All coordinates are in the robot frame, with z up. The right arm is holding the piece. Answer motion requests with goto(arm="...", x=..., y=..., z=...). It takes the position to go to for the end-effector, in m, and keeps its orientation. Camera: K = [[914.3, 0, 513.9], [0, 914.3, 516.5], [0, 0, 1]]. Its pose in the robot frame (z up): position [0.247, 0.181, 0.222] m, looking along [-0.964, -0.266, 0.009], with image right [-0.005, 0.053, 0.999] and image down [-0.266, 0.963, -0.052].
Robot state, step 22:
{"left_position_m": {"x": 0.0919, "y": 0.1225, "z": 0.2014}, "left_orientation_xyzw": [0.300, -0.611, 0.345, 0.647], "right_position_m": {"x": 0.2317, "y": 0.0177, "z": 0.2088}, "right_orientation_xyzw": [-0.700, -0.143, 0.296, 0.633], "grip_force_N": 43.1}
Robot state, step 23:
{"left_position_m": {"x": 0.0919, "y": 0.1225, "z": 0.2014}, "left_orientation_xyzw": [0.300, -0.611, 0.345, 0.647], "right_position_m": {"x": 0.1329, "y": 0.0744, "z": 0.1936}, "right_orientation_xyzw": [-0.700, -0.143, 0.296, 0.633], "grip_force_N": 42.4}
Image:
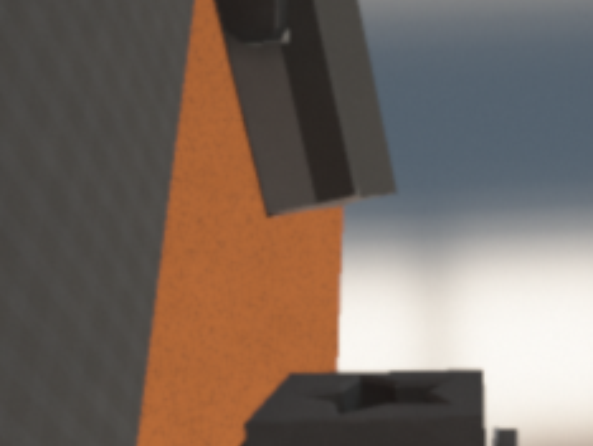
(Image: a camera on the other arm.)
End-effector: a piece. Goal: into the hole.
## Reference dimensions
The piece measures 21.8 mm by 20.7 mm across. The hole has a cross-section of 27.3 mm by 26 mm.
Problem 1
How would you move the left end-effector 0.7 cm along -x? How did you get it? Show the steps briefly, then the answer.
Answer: Now at {"x": 0.0919, "y": 0.1225, "z": 0.2014}
Move by {"x": -0.0070, "y": 0.0000, "z": 0.0000}
x: 0.0919 - 0.0070 = 0.0849
y: 0.1225 + 0.0000 = 0.1225
z: 0.2014 + 0.0000 = 0.2014
So: goto(arm="left", x=0.0849, y=0.1225, z=0.2014)
